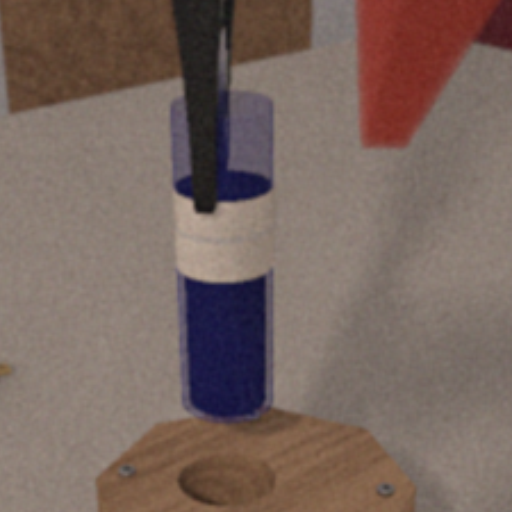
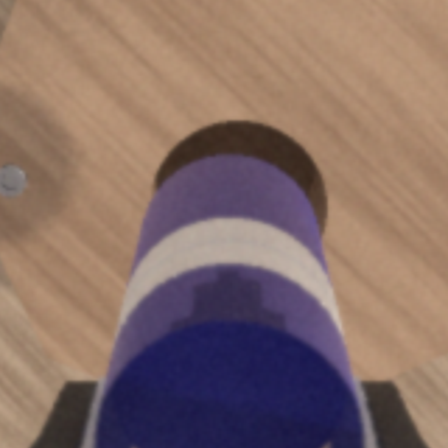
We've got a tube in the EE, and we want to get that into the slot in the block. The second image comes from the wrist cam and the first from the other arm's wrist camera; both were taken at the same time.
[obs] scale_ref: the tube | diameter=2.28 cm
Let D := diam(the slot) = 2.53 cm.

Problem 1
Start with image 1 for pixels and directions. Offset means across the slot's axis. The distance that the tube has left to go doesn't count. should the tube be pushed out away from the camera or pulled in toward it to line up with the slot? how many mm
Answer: pulled in toward the camera, 1.2 mm

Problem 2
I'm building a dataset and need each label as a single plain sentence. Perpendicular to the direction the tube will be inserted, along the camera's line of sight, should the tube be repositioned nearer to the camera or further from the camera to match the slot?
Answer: It should be repositioned nearer to the camera.

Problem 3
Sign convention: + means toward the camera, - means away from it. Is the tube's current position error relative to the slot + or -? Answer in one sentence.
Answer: The error is -.

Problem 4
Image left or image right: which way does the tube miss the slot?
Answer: Image right

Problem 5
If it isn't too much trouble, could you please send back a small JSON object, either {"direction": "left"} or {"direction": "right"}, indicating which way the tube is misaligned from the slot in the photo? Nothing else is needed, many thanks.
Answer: {"direction": "right"}
